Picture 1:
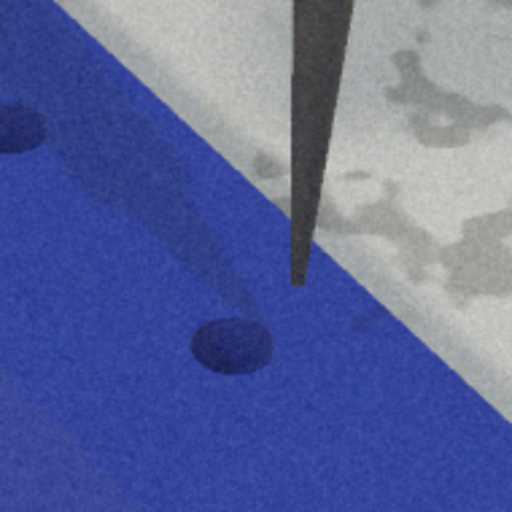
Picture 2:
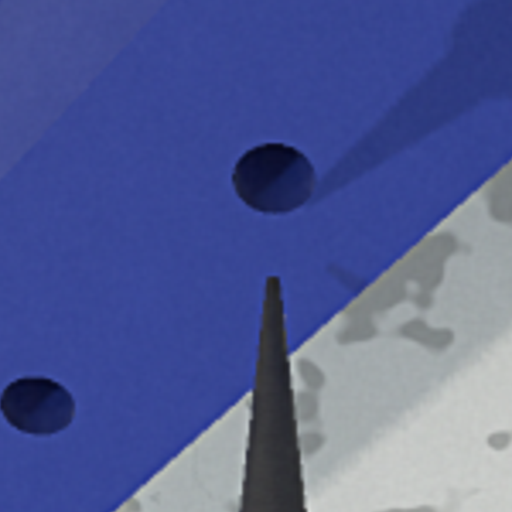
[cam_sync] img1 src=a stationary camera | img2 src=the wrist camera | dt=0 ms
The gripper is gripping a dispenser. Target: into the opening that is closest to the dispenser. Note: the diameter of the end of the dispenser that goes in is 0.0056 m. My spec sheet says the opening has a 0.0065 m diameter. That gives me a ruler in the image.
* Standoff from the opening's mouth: 7.4 mm
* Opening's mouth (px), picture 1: (232, 346)
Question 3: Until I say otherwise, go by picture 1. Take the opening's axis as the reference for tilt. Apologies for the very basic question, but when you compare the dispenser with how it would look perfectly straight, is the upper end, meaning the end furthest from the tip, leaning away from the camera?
Yes
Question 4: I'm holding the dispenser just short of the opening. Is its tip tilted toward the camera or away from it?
Toward the camera.
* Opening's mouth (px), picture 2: (274, 179)
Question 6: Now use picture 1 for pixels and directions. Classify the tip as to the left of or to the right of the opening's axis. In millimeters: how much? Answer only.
Right, 4.5 mm
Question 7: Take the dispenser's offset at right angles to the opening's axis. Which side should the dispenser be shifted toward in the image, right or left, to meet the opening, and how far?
Left, 4.5 mm
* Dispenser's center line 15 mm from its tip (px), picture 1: (312, 121)
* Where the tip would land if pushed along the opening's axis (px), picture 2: (275, 228)
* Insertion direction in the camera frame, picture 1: [-0.01, 0.72, 0.69]
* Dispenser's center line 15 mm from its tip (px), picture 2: (273, 404)
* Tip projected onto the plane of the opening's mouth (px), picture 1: (292, 356)
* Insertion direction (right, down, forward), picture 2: [0.03, -0.64, 0.77]
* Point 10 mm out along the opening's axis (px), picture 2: (270, 251)
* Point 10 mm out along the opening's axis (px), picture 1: (239, 245)
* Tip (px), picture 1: (297, 282)
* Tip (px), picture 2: (273, 281)
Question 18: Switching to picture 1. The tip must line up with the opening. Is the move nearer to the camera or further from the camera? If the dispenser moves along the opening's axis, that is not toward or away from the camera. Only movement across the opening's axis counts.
Further
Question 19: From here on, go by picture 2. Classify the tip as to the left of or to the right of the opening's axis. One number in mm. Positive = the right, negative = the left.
0.3
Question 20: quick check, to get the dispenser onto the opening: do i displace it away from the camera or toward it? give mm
toward the camera, 4.5 mm
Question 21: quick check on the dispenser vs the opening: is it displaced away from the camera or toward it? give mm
away from the camera, 4.5 mm
